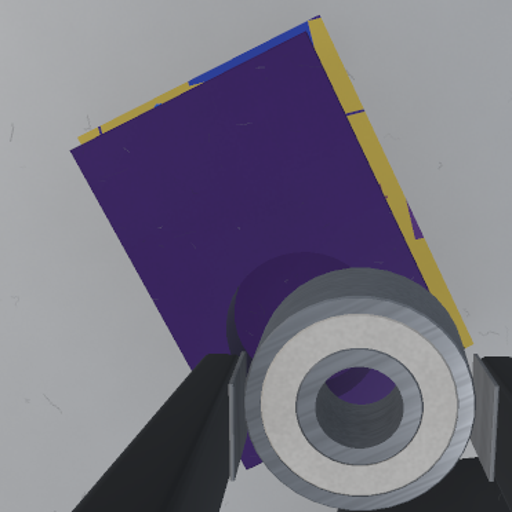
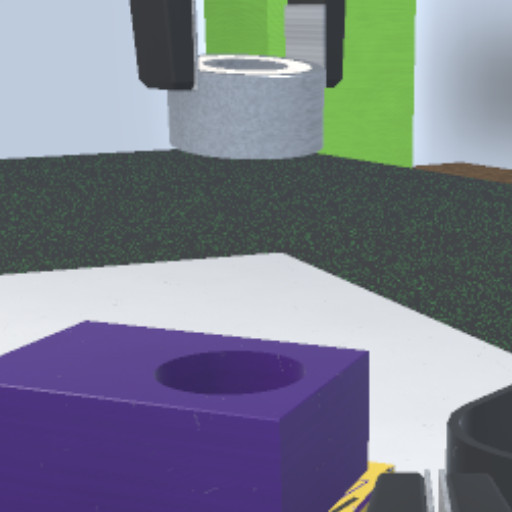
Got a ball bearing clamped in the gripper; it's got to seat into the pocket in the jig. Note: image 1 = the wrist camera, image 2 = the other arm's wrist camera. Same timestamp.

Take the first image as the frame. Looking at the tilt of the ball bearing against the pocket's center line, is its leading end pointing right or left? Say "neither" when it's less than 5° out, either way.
neither

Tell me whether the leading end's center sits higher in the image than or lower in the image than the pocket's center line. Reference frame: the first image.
Higher

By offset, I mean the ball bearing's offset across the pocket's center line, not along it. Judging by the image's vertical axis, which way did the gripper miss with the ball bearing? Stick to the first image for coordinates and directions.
Up

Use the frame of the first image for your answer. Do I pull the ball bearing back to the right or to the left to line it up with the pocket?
left

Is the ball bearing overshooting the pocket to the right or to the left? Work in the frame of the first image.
right

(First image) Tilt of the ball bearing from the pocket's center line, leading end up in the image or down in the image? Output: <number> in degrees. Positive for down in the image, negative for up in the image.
-5

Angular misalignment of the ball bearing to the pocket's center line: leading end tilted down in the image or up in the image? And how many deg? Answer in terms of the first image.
Up, 5°

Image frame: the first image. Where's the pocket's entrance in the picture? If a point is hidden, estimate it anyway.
(304, 329)

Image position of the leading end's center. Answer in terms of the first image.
(361, 368)

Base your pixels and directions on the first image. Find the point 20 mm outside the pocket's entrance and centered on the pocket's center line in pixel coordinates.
(302, 351)

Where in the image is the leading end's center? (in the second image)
(247, 143)

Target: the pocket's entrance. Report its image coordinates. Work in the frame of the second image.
(230, 371)

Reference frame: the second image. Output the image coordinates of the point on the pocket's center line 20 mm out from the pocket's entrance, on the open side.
(227, 289)

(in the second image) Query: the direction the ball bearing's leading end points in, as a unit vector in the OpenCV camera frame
[-0.06, 0.90, 0.44]

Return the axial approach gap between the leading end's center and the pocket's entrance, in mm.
52.1 mm

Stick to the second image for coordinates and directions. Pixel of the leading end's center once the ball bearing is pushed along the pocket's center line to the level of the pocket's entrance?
(253, 358)

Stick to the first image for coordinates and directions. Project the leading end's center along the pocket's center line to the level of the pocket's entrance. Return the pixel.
(353, 307)

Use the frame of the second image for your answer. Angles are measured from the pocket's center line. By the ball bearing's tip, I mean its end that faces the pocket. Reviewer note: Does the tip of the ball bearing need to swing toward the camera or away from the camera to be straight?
The tip needs to swing 6° toward the camera.

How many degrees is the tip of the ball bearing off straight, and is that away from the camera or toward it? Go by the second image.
6°, away from the camera
